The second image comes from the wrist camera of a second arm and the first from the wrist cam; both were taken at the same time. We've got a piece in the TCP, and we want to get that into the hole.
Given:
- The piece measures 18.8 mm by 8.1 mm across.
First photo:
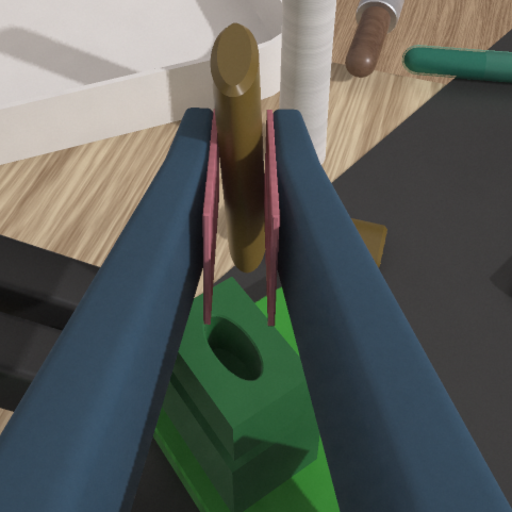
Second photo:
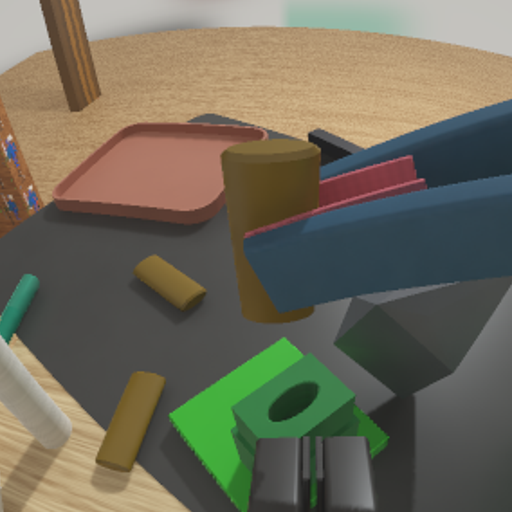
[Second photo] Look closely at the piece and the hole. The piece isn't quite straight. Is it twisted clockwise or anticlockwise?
clockwise

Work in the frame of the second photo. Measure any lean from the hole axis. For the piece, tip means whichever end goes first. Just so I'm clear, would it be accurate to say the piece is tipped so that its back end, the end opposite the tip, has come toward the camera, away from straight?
Yes

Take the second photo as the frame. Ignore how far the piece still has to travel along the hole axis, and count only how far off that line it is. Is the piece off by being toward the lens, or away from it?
Away from the lens, 4.0 mm.

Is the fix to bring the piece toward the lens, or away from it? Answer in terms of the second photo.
Toward the lens, 4.0 mm.

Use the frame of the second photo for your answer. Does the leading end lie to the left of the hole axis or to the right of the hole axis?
Left

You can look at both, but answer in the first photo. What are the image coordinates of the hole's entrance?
(232, 346)

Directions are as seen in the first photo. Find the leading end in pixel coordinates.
(247, 238)

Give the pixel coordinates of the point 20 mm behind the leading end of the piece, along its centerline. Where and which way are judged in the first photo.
(243, 174)

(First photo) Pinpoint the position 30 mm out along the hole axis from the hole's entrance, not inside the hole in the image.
(229, 270)

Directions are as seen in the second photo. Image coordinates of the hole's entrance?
(293, 401)

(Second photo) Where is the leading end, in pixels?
(278, 314)

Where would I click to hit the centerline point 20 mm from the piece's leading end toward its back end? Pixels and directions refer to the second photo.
(275, 258)

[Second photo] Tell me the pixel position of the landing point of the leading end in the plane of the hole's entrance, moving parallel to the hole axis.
(285, 391)

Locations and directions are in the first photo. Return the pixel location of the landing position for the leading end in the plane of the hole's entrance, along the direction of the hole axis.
(249, 337)
